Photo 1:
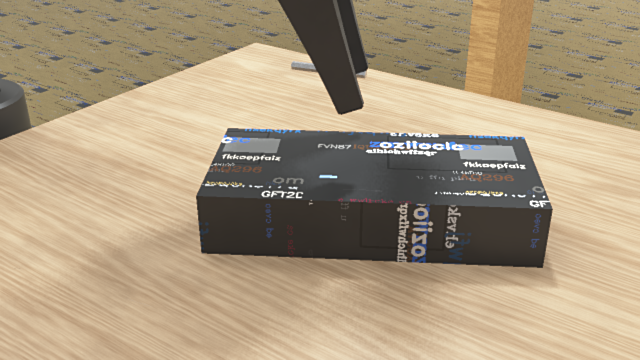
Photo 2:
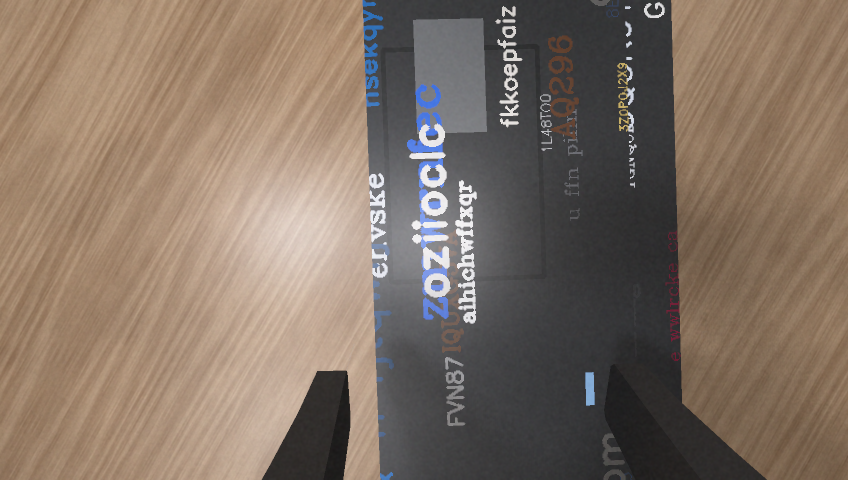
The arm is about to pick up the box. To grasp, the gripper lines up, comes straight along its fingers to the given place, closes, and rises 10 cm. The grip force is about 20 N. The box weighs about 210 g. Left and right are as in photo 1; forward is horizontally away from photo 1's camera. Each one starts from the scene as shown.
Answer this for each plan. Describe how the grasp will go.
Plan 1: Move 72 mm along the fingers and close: A finger hits the box on the way in.
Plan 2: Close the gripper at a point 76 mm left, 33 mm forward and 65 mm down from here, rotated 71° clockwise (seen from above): It slips out as the fingers close.
